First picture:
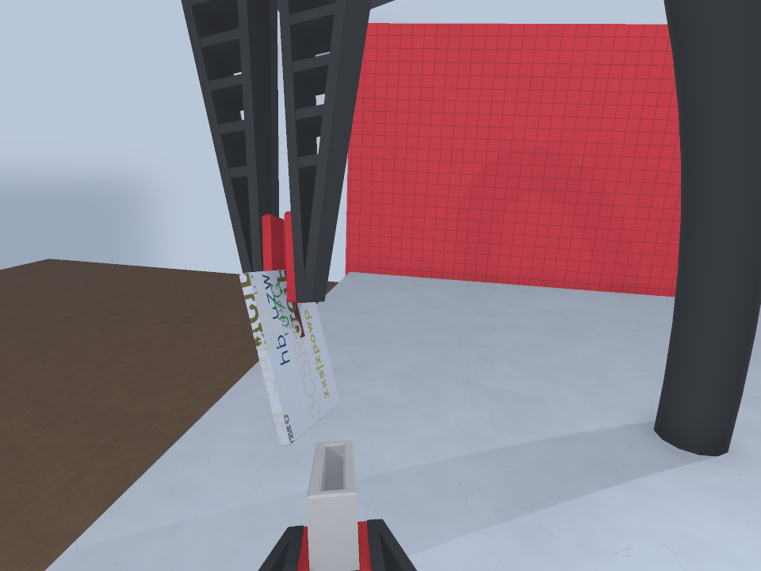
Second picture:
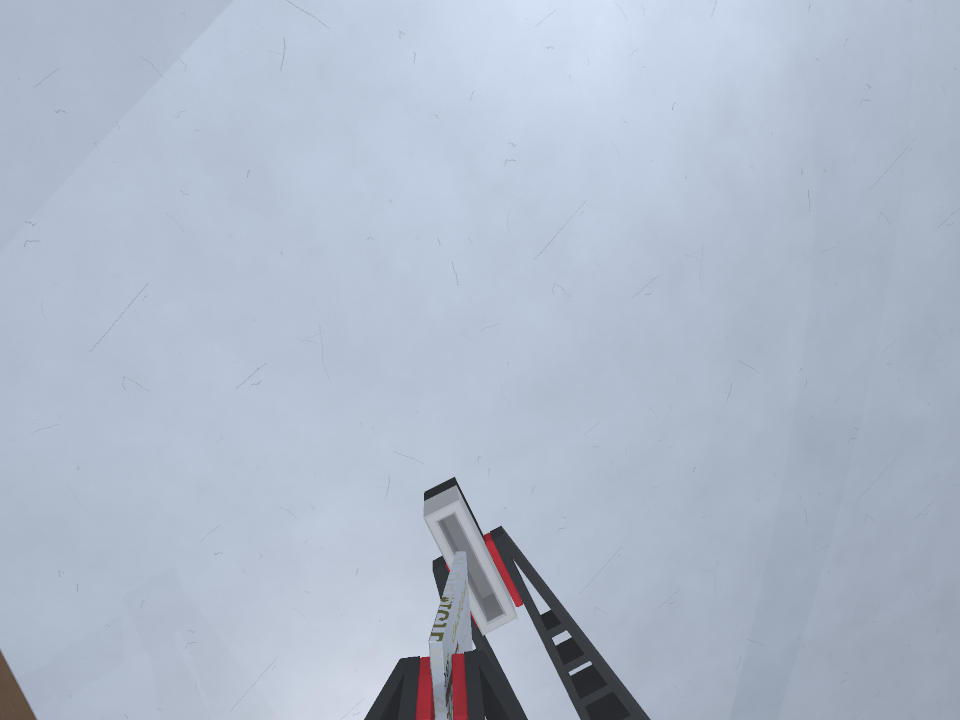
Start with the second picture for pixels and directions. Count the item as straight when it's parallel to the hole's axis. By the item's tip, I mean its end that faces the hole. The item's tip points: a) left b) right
b
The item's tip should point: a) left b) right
a
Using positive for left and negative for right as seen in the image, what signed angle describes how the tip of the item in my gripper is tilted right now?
-11°
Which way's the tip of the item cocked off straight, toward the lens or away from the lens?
Toward
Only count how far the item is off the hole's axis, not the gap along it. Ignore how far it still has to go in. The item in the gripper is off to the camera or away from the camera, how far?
Away from the camera, 3.6 mm.
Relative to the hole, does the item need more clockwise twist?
No.
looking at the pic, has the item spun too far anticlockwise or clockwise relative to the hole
clockwise
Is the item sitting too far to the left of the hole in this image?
Yes
